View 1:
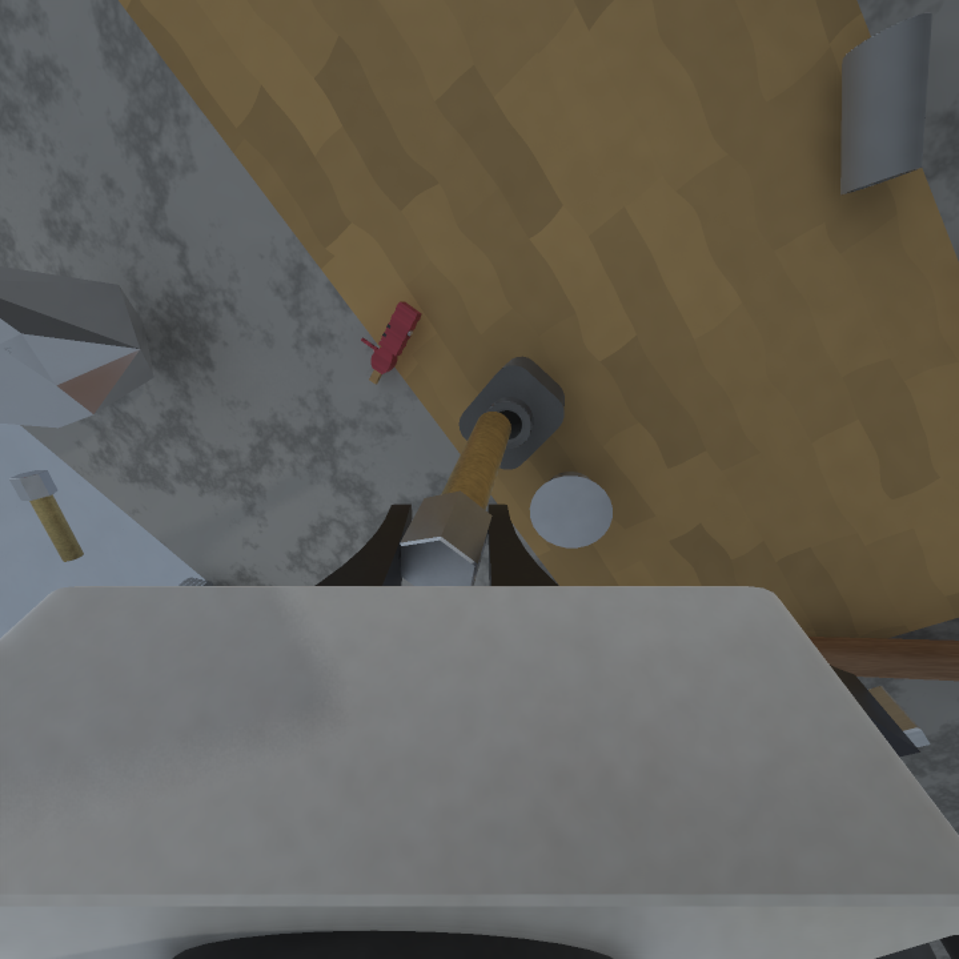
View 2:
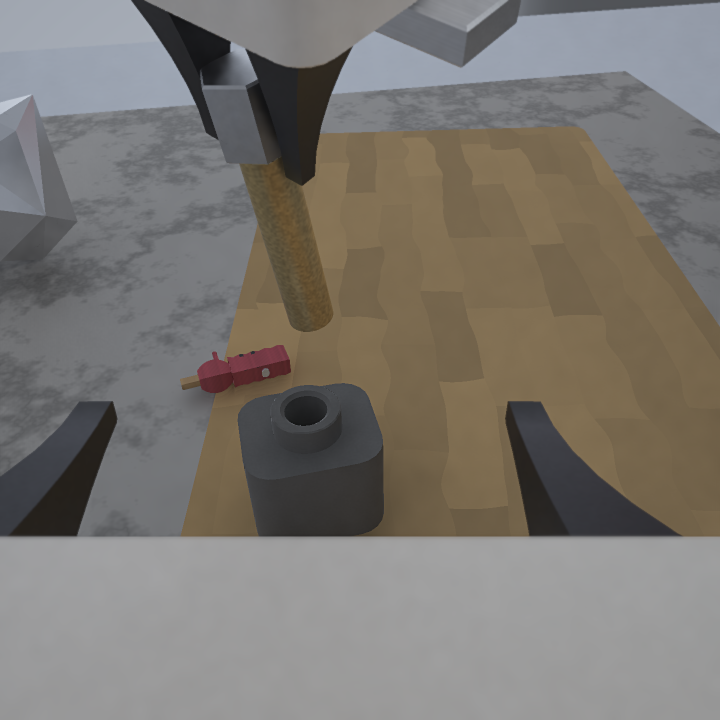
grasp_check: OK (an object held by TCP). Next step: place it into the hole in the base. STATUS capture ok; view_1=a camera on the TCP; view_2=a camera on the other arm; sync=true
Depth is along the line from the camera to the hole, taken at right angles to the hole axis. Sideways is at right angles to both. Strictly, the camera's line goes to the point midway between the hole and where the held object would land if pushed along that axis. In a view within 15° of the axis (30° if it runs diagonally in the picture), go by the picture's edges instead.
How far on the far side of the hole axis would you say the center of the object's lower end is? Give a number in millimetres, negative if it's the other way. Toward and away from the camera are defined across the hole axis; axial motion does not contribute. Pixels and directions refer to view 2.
5.8
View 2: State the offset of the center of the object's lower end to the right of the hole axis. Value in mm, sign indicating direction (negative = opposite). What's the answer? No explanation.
4.2
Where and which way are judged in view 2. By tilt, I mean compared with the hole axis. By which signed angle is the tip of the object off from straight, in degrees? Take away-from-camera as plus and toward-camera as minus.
+7°
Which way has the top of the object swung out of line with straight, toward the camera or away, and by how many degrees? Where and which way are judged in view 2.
Toward the camera, 7°
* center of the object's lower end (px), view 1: (493,427)
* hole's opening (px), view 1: (506,425)
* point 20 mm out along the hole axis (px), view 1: (499,439)
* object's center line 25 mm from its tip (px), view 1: (478,464)
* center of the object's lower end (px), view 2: (311,315)
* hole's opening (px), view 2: (305,407)
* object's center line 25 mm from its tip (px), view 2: (290,243)
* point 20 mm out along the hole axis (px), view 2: (299,355)
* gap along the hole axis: 28.7 mm
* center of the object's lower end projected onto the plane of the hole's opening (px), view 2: (318,393)
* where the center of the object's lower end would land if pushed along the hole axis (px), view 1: (505,409)
